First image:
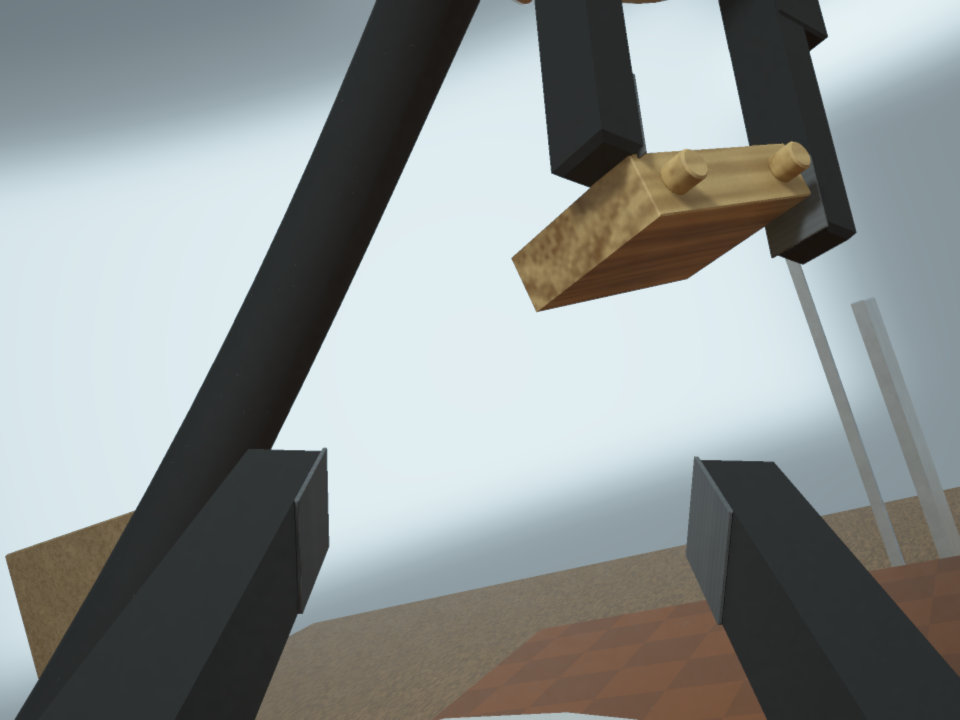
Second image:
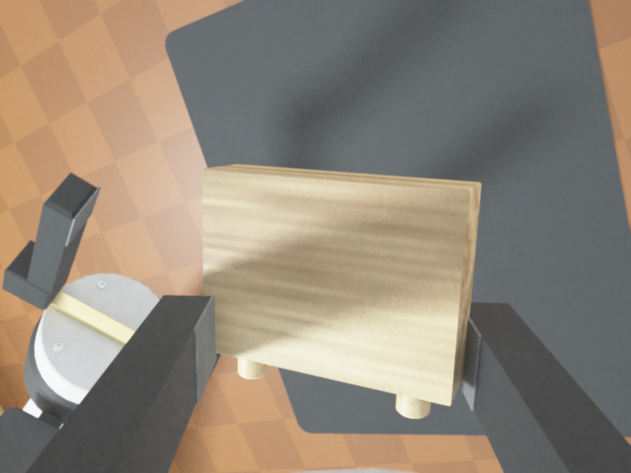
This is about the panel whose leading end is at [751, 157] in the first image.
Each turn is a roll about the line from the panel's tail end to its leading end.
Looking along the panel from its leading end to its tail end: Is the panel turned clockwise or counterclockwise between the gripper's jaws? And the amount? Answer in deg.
counterclockwise, 23 degrees
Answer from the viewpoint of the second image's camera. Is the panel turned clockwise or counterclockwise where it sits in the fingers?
clockwise
